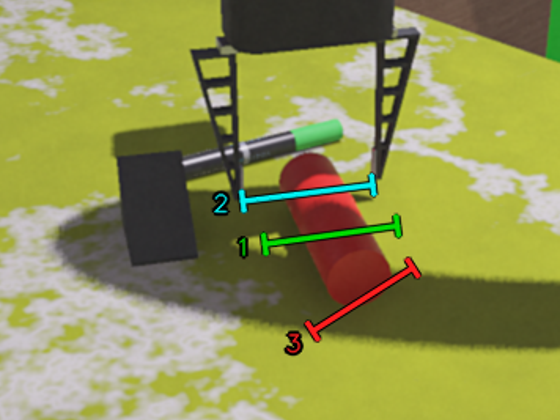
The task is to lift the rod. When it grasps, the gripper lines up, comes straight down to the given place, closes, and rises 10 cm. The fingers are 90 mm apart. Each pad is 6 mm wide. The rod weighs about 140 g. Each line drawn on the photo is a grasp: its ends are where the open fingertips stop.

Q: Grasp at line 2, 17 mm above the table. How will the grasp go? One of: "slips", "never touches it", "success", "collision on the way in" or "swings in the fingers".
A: success
